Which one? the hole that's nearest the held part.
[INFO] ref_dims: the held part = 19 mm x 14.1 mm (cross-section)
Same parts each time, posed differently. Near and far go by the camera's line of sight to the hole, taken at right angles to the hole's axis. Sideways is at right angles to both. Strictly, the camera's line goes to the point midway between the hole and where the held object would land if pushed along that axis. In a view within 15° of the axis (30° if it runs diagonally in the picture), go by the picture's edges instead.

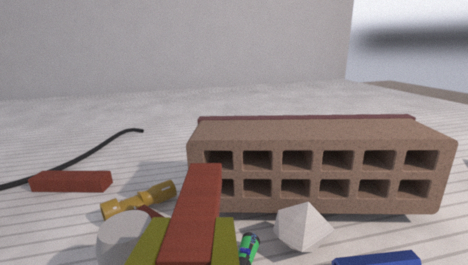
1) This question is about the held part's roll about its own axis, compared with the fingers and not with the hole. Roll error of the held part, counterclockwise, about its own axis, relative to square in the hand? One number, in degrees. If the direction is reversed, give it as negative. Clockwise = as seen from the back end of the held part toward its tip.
0
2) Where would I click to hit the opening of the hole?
(218, 161)
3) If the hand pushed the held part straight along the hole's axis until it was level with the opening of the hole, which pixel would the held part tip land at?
(210, 158)
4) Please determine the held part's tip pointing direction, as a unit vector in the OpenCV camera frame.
[0.00, -0.34, 0.94]
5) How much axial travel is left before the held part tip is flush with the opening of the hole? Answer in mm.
20.4 mm

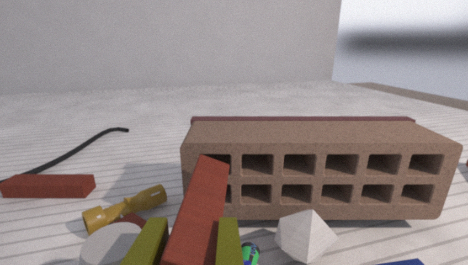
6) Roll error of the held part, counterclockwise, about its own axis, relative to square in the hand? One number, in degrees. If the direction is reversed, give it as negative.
-21
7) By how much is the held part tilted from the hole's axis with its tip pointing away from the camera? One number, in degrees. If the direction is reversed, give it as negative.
-4
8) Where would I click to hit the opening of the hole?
(215, 165)
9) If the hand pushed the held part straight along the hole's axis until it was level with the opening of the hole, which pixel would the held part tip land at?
(212, 162)
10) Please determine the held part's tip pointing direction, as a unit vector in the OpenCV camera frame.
[0.05, -0.41, 0.91]
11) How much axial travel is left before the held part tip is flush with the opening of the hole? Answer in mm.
7.5 mm

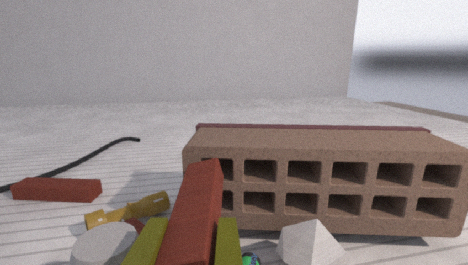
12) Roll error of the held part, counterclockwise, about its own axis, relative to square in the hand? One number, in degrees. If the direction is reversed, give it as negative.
14
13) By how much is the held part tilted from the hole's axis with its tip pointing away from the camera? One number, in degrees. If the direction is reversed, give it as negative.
-5
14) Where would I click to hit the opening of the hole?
(216, 170)
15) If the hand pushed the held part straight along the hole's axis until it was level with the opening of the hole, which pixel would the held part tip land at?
(206, 167)
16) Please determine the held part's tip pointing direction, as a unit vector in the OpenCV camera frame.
[0.00, -0.38, 0.93]
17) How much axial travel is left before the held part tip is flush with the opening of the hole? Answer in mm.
4.0 mm

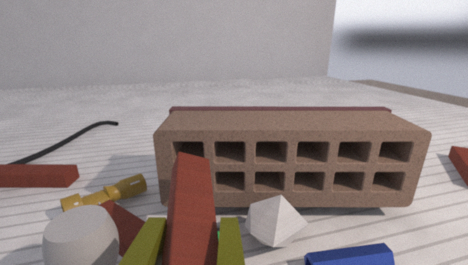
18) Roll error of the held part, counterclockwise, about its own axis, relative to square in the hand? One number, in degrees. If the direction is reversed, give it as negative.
-22
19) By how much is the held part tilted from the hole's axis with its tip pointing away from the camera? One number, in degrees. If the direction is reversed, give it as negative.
-3
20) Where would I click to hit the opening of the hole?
(188, 152)
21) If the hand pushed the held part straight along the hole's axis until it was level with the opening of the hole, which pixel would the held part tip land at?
(194, 154)
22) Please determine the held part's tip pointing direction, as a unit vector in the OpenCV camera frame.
[-0.15, -0.46, 0.88]
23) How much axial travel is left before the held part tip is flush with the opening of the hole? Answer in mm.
13.5 mm

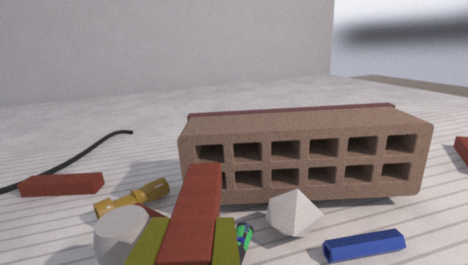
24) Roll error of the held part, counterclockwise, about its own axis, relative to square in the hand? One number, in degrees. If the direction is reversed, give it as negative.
3
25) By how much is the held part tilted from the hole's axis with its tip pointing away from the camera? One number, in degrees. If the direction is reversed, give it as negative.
0
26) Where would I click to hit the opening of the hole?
(209, 155)
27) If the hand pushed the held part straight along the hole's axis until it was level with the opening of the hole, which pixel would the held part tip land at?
(209, 155)
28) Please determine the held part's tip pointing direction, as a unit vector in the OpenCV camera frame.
[0.00, -0.34, 0.94]
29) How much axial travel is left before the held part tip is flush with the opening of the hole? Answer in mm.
25.7 mm

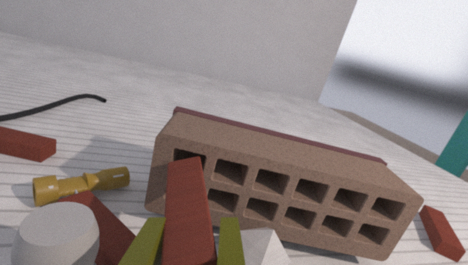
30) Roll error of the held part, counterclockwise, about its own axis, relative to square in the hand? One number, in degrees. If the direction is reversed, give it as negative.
7
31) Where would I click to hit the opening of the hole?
(187, 163)
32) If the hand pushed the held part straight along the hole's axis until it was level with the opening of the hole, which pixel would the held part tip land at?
(187, 165)
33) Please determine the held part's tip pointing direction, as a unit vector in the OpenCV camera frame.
[-0.20, -0.40, 0.89]
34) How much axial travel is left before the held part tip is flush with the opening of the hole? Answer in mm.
4.0 mm

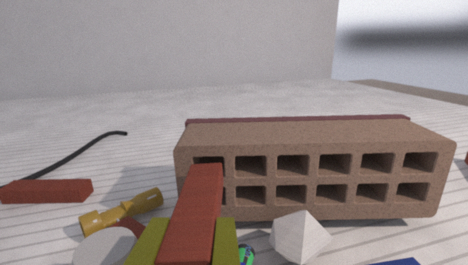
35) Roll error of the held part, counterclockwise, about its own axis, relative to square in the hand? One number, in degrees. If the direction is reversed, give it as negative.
4
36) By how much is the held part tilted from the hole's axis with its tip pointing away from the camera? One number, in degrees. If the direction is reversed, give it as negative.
0
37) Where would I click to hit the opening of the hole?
(208, 167)
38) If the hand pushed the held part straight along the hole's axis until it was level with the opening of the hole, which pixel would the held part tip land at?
(208, 168)
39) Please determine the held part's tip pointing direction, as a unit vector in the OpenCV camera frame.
[0.01, -0.34, 0.94]
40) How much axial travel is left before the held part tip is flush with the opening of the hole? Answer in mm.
7.2 mm

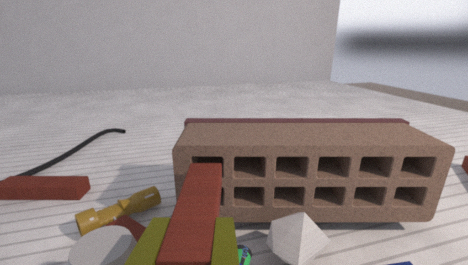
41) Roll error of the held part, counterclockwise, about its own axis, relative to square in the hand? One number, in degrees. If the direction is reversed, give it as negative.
0
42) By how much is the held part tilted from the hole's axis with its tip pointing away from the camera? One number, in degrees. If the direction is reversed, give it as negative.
0
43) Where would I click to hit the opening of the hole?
(207, 167)
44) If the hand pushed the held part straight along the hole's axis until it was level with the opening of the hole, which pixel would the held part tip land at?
(207, 167)
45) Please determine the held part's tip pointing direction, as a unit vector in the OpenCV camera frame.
[0.00, -0.34, 0.94]
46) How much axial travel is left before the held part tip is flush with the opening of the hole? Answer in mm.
6.7 mm
